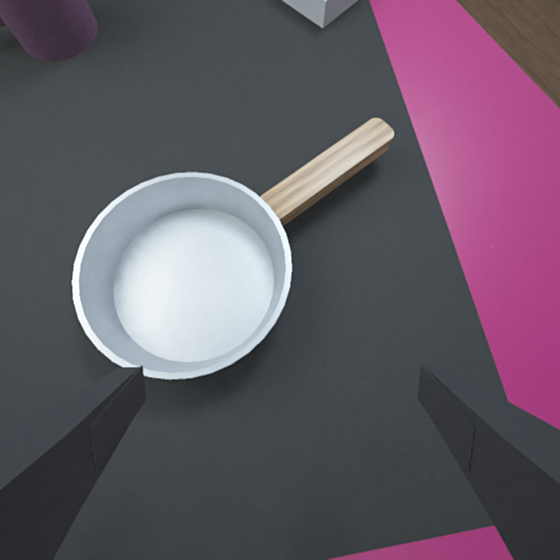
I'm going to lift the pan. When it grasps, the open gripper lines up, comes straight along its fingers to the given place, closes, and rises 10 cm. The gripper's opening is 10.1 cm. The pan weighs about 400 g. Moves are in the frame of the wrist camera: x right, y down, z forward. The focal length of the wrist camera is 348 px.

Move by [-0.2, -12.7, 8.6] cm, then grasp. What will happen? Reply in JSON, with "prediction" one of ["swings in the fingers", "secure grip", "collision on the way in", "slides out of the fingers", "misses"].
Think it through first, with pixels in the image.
Open fingertips: [196, 134] and [360, 133]
Their height above the table: 6.4 cm
Way in: clear.
Between the pads: nothing. They close 3.6 cm short of it.
Answer: {"prediction": "misses"}

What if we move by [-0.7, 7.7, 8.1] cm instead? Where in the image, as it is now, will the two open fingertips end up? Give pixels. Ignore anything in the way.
[185, 471] and [353, 471]

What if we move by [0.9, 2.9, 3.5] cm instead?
[193, 423] and [408, 422]
